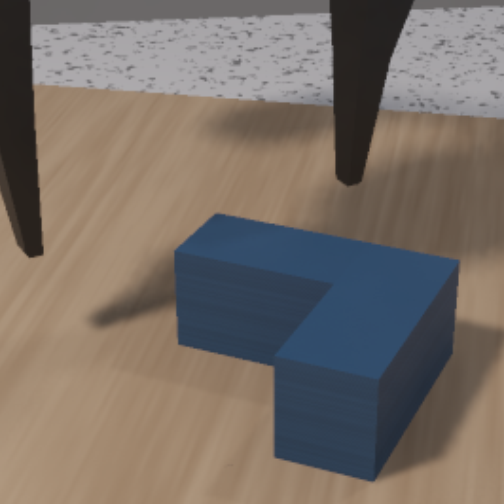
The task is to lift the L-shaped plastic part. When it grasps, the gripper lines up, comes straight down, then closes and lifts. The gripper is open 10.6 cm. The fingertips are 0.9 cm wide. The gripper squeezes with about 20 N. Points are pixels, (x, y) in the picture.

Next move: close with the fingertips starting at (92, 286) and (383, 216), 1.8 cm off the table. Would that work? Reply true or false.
false
